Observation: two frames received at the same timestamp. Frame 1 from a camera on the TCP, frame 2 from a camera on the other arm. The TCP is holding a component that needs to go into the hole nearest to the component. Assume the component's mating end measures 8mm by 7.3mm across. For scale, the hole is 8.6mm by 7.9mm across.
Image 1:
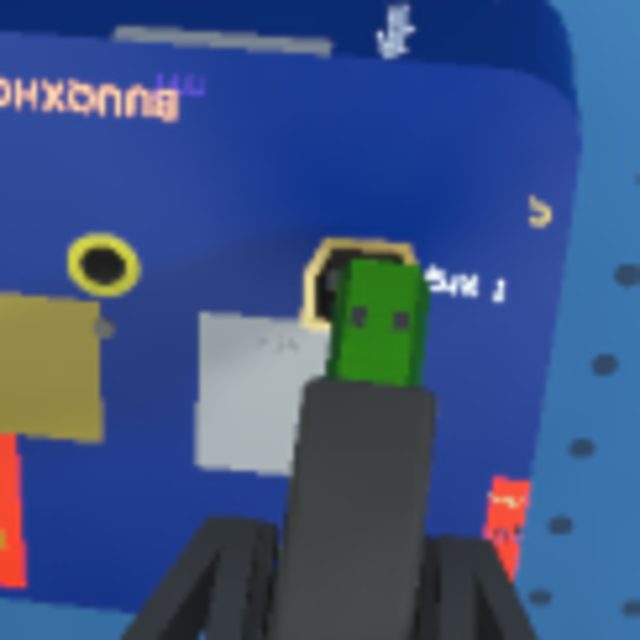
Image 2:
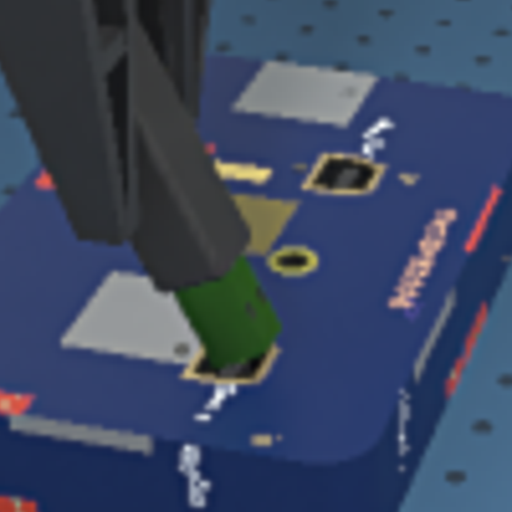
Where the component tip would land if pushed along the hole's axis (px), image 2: [253, 371]
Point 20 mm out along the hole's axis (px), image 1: [350, 431]
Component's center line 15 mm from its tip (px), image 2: [195, 245]
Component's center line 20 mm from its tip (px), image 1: [358, 497]

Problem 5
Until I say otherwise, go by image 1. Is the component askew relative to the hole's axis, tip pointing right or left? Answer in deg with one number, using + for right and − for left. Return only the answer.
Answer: 2

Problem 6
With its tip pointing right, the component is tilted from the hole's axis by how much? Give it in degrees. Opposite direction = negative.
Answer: 2

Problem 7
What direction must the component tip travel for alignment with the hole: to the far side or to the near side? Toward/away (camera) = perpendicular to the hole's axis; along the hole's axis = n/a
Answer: Far side

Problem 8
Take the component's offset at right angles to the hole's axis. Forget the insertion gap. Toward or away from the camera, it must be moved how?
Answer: Away from the camera
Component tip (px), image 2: [251, 347]

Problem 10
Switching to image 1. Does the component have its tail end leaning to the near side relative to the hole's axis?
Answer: No

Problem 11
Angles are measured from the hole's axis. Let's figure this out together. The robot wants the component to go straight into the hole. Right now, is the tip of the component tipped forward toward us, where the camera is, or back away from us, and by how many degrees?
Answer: Forward toward us, 25 degrees.
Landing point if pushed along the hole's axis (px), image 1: [386, 258]
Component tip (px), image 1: [384, 282]
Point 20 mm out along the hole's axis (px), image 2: [221, 224]
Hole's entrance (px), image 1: [364, 287]
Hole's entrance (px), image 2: [233, 359]
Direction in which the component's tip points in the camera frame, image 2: [0.37, 0.81, 0.46]
